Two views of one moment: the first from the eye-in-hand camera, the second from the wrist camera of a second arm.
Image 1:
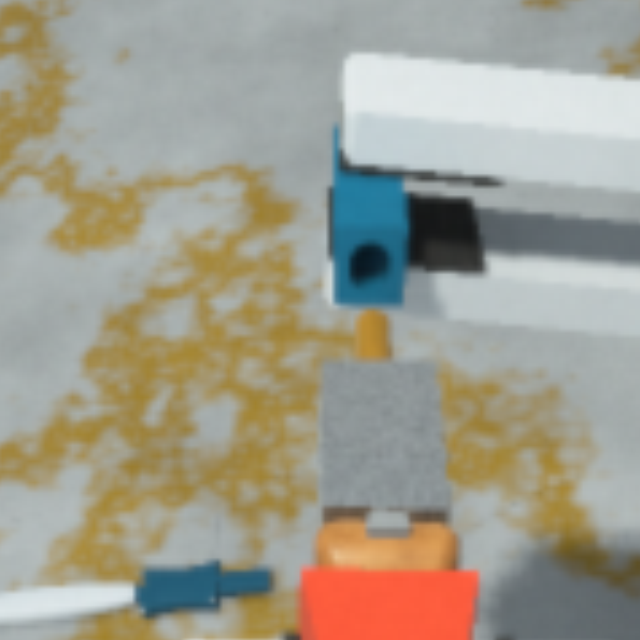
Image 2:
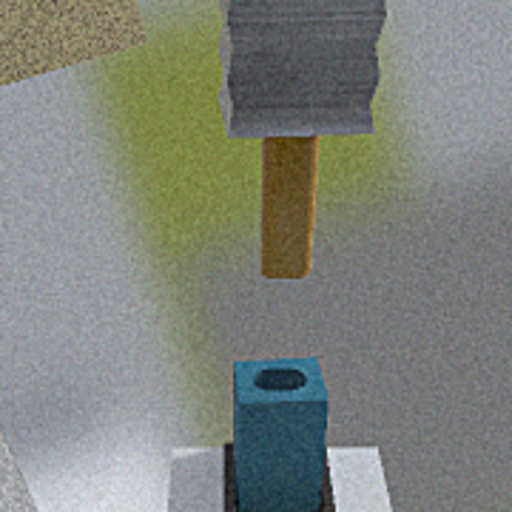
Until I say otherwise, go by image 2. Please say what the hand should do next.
It's lined up and straight, so guide it straight in.
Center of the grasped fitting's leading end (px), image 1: (372, 331)
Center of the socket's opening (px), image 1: (369, 267)
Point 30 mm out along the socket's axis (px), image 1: (375, 411)
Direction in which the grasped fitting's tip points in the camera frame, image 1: [0.01, -0.57, 0.82]
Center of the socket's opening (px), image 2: (279, 379)
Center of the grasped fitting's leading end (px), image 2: (284, 271)
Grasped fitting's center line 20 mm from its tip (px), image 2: (293, 80)
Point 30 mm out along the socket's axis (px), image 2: (291, 127)
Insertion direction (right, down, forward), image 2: [0.00, 0.83, 0.56]
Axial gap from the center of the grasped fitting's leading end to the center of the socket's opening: 14.4 mm
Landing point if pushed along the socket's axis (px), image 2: (279, 379)
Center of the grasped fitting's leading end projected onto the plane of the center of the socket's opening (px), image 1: (369, 267)
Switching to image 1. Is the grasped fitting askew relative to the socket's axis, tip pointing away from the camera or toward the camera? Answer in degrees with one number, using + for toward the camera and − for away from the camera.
0.0
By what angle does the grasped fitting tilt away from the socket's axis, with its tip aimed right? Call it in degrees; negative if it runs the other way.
0.0
